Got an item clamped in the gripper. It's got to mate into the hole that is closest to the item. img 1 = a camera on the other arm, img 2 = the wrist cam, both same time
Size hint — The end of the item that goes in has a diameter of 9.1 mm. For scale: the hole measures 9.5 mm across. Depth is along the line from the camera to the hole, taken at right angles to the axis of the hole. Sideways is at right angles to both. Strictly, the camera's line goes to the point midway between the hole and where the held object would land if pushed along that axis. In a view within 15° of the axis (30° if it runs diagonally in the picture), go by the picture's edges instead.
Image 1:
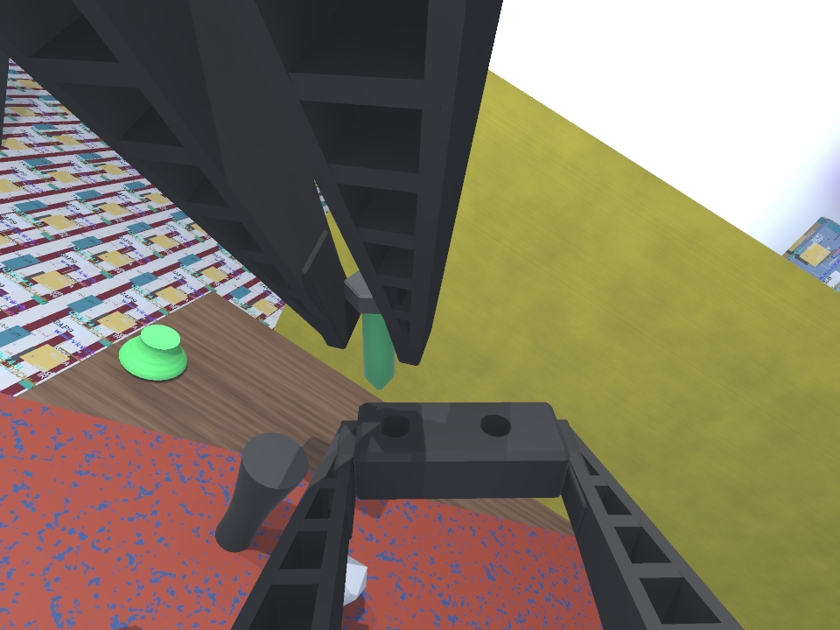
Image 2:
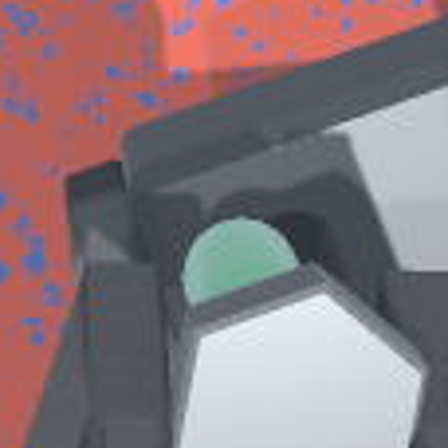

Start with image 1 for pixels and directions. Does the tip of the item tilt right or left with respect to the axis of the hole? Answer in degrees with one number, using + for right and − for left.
-1
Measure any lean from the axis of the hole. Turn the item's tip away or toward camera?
toward
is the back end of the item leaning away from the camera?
no
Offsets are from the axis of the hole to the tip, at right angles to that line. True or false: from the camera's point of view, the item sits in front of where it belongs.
False
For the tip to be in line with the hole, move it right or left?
right
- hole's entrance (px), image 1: x=395, y=425
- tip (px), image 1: x=379, y=386
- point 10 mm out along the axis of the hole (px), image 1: x=395, y=400
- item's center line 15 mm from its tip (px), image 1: x=379, y=346
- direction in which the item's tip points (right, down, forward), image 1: [-0.04, 0.84, 0.55]
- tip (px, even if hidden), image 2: x=232, y=254
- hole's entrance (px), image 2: x=296, y=266
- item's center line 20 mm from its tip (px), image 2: x=265, y=336
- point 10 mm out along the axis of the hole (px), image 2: x=311, y=299
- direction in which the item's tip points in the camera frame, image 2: [-0.04, -0.07, 1.00]
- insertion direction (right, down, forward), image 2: [-0.01, -0.04, 1.00]
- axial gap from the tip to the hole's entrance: 10 mm
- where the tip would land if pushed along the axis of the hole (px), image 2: x=220, y=222
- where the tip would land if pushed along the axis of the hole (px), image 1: x=379, y=412
